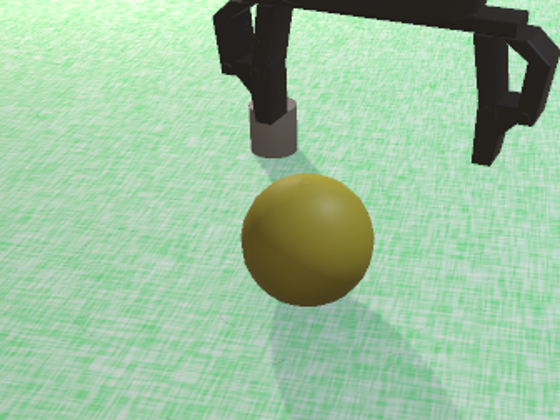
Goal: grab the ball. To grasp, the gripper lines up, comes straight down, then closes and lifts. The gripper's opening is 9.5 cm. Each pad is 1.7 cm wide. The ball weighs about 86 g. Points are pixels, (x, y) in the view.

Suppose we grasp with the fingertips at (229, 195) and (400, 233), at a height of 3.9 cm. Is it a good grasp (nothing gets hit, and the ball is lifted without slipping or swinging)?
Yes
